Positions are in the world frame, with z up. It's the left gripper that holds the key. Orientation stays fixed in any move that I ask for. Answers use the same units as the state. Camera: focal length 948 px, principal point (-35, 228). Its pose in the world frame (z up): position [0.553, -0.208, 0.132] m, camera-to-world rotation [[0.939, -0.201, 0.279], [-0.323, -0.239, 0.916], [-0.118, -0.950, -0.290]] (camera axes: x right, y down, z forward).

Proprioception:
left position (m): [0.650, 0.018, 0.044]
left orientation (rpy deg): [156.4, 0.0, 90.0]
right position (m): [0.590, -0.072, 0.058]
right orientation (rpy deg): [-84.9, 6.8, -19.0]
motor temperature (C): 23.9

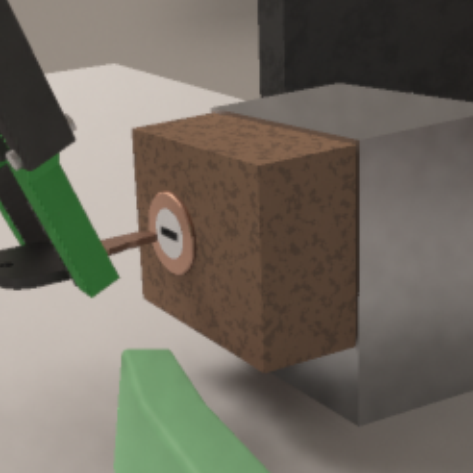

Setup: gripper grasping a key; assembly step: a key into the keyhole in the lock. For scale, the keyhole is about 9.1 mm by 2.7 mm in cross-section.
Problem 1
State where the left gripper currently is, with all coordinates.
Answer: [0.650, 0.018, 0.044]
